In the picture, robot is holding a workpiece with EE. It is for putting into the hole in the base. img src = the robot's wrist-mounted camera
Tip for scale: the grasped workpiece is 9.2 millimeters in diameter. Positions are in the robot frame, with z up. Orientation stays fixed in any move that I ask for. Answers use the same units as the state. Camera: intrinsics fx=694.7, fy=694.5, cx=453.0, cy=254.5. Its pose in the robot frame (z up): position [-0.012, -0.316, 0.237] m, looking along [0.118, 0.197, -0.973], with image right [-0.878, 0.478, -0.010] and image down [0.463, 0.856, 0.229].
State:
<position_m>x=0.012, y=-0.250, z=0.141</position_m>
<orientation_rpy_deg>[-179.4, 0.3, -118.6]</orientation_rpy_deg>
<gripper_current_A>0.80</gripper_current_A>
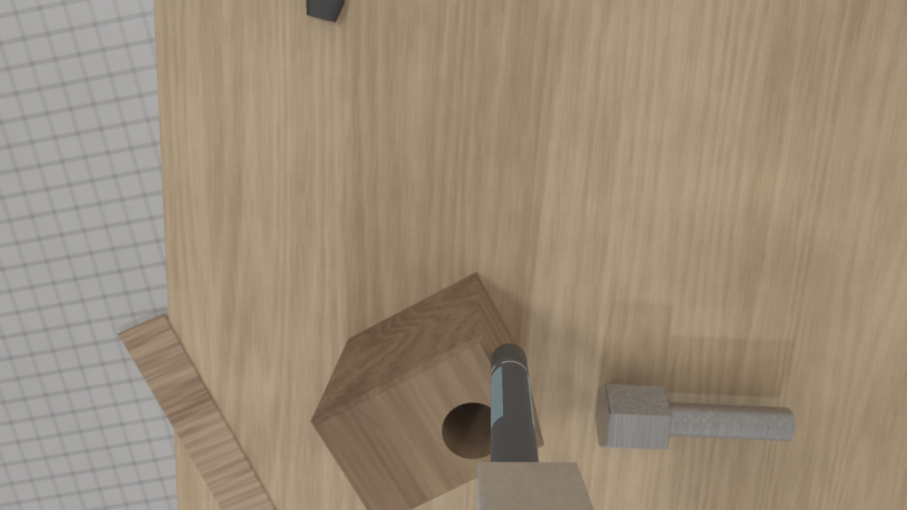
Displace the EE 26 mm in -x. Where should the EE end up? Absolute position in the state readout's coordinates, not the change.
x=-0.014, y=-0.250, z=0.141

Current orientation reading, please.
[-179.4, 0.3, -118.6]
